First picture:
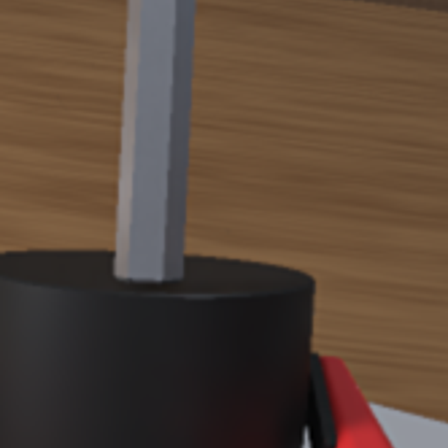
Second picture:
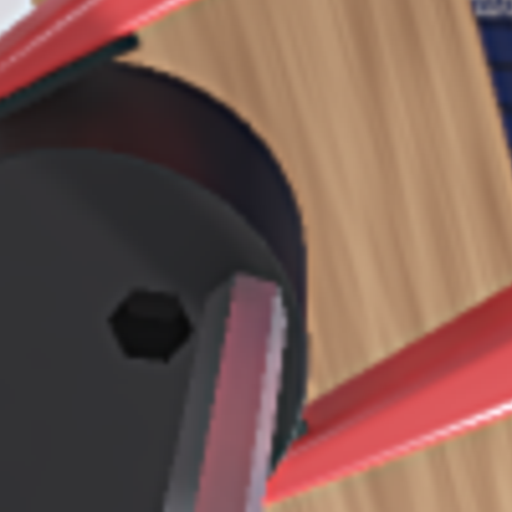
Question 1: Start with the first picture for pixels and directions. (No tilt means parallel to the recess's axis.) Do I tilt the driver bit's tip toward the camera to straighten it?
No.

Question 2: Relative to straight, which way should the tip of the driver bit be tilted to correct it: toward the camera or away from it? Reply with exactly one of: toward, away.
away

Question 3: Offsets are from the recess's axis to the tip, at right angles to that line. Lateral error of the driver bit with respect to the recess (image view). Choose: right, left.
Left

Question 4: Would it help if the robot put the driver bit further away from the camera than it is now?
Yes
